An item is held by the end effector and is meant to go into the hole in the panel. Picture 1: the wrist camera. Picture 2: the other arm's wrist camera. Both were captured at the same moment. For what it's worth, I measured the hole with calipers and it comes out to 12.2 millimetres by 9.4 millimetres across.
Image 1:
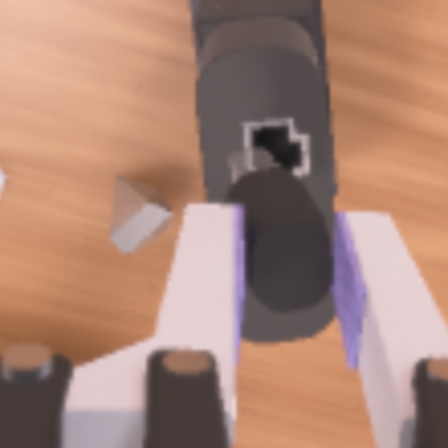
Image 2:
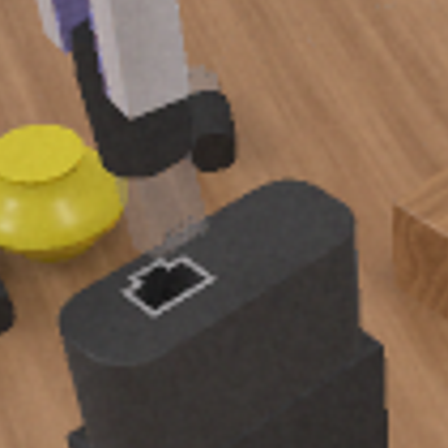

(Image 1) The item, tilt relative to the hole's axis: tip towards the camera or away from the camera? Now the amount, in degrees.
0°
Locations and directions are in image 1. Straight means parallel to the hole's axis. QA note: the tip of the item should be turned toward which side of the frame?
Right
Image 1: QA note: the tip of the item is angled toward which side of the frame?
Left
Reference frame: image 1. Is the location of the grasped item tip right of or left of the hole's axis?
left
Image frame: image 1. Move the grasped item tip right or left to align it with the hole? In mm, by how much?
3.8 mm right
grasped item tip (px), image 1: [251, 181]
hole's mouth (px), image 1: [271, 157]
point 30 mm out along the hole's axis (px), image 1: [275, 220]
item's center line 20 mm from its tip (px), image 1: [272, 224]
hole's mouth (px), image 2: [168, 285]
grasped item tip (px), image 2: [172, 239]
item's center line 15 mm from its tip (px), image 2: [149, 155]
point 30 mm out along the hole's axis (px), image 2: [140, 131]
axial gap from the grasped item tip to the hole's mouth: 11.5 mm
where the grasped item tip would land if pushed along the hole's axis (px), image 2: [181, 295]
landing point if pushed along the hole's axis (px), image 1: [251, 159]
